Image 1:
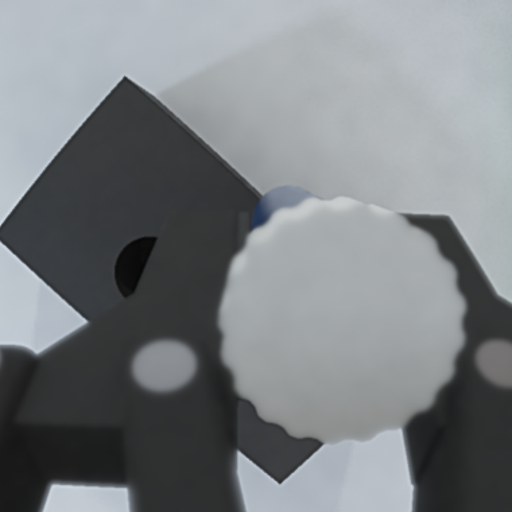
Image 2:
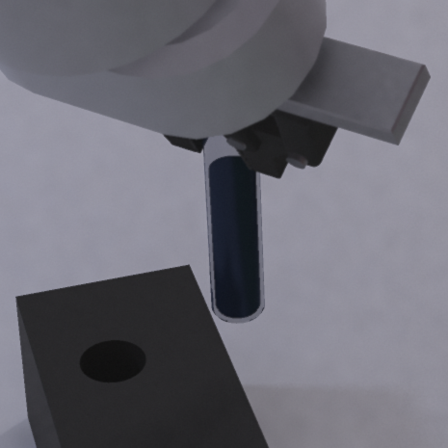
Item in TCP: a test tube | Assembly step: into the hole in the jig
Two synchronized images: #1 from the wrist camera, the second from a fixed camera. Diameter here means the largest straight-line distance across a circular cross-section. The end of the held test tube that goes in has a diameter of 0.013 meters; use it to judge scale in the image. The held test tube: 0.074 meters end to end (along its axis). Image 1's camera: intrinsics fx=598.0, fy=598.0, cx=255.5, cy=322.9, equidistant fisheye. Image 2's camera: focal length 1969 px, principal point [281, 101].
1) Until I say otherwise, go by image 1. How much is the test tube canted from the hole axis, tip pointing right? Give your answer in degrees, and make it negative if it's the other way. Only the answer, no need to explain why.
1
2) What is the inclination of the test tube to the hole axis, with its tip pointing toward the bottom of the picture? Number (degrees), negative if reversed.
0
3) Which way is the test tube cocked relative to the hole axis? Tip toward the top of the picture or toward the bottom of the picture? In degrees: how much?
0°
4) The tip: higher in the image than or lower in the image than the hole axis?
Higher
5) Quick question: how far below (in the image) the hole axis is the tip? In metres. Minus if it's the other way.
-0.0134
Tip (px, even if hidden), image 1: [288, 220]
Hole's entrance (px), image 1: [150, 273]
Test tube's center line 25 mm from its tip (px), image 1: [297, 236]
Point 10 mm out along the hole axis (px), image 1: [143, 282]
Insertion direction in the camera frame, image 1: [-0.01, -0.26, 0.96]
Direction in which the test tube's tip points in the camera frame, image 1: [0.00, -0.27, 0.96]
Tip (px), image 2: [238, 308]
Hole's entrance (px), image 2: [112, 361]
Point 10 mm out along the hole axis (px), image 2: [110, 329]
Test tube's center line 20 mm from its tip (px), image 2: [235, 241]
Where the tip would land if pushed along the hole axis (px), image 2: [239, 367]
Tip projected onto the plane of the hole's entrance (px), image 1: [282, 211]
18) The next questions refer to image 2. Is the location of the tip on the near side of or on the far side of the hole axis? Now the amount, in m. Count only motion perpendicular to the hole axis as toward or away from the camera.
0.0052 m to the near side
